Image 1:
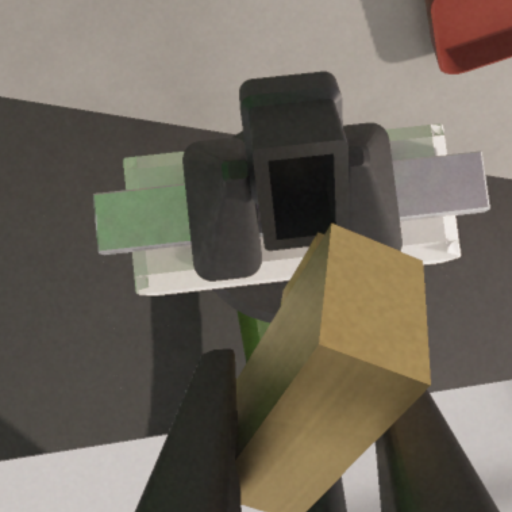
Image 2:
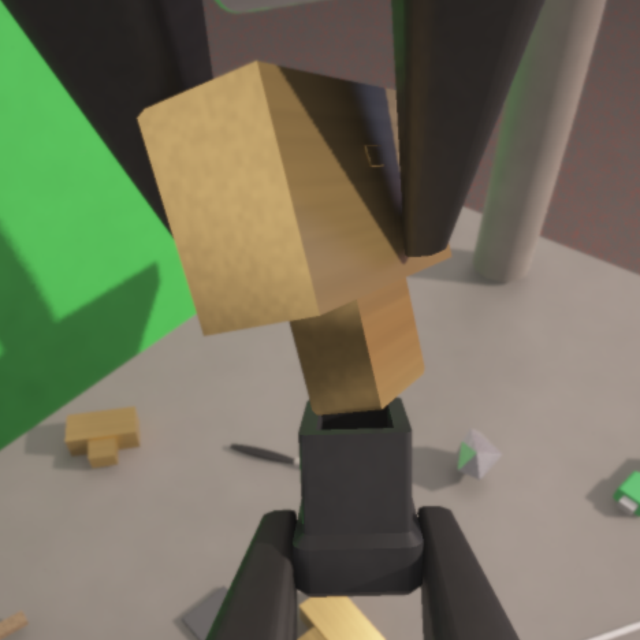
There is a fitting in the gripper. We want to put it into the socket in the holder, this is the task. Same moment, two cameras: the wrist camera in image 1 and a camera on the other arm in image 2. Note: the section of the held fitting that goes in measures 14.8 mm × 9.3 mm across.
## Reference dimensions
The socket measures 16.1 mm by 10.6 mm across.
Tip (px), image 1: (324, 269)
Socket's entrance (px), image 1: (303, 198)
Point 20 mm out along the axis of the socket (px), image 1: (318, 278)
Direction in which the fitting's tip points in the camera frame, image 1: [0.11, -0.66, 0.74]
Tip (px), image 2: (372, 393)
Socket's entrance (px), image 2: (354, 414)
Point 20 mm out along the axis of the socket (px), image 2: (350, 274)
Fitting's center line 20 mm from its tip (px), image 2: (335, 234)
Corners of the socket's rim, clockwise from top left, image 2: (321, 402), (387, 400), (394, 428), (315, 430)
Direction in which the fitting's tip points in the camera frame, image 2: [0.23, 0.93, 0.28]
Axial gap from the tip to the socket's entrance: 5.6 mm
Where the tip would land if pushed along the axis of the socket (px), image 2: (373, 435)
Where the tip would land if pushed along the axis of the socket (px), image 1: (320, 249)
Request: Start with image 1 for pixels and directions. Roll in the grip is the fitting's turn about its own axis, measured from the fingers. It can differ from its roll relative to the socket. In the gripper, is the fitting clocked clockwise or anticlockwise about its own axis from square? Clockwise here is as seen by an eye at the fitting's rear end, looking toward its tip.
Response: Clockwise
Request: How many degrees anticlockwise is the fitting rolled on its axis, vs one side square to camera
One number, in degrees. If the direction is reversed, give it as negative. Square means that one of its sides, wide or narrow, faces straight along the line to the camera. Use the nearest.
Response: -20
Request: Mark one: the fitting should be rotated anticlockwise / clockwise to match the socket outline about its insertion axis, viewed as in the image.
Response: anticlockwise
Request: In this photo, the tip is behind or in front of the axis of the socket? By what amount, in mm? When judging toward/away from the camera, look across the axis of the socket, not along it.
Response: 11.5 mm behind
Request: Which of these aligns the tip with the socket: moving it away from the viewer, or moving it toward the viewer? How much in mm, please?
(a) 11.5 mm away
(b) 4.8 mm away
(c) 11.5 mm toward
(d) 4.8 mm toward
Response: c
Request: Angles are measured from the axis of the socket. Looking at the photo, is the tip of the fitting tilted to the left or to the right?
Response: To the right.
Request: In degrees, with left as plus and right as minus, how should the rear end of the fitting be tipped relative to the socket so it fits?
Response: -12°
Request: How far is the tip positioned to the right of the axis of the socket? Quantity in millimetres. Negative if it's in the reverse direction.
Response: 1.2
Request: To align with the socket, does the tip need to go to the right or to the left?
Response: Left
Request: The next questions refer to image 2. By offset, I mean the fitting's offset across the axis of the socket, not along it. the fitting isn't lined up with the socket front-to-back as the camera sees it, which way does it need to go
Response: back, away from the camera
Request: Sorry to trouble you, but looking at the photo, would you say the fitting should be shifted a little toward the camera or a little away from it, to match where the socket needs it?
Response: away
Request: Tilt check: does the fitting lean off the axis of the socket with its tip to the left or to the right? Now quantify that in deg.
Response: 12 degrees right
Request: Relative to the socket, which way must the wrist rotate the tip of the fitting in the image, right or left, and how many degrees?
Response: Left, 12 degrees
